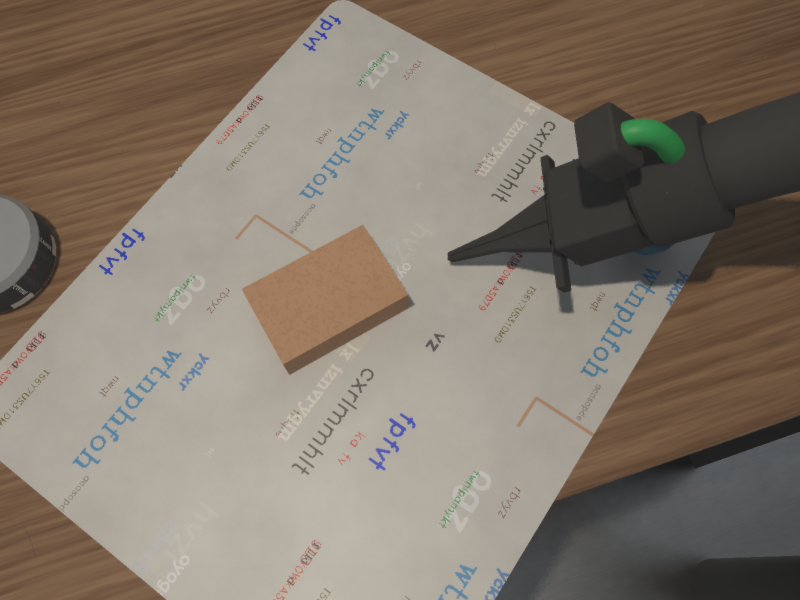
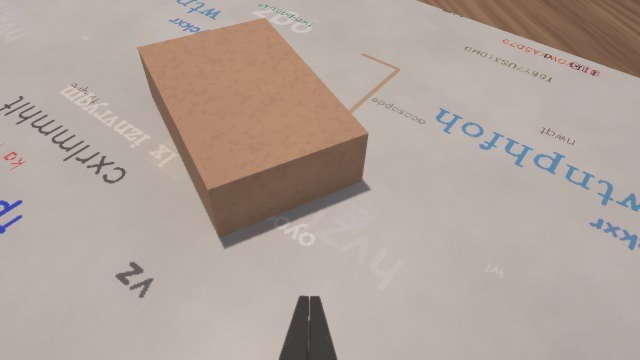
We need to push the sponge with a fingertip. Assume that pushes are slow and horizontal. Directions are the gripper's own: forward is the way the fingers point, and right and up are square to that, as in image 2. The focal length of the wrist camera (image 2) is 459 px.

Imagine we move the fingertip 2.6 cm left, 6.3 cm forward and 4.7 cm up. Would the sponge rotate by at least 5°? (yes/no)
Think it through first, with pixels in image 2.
The push goes from [309, 302] to [252, 134].
In image 2, it goes mostly up.
The center of mass is at [245, 111]. Projected to the push's height, it's at [245, 118].
The push's line passes through the center of mass.
Pushing up, through the center of mass, slides it with almost no turn.
Answer: no
